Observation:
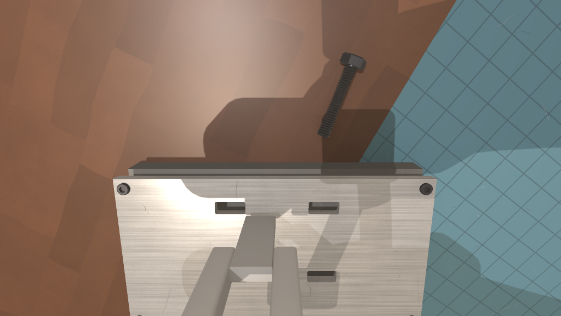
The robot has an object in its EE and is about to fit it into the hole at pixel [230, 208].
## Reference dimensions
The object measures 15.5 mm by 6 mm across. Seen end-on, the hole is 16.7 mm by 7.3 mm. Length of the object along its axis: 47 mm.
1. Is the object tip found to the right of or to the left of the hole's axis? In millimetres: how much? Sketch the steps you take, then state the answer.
Tip at [260, 221], hole at [230, 208]
Gap along the axis ≈ 8.1 mm
Pushed straight in, it lands at [261, 215]
Its miss has a component of 32.4 px to the right
Scale that way ≈ 1.84 px/mm
Offset = 32.4 / 1.84 = 17.6 mm
Answer: 17.6 mm right
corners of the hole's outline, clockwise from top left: [214, 201], [245, 201], [245, 214], [215, 214]
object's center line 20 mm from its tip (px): [257, 239]
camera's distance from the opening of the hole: 16.3 cm
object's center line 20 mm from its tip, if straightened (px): [257, 239]
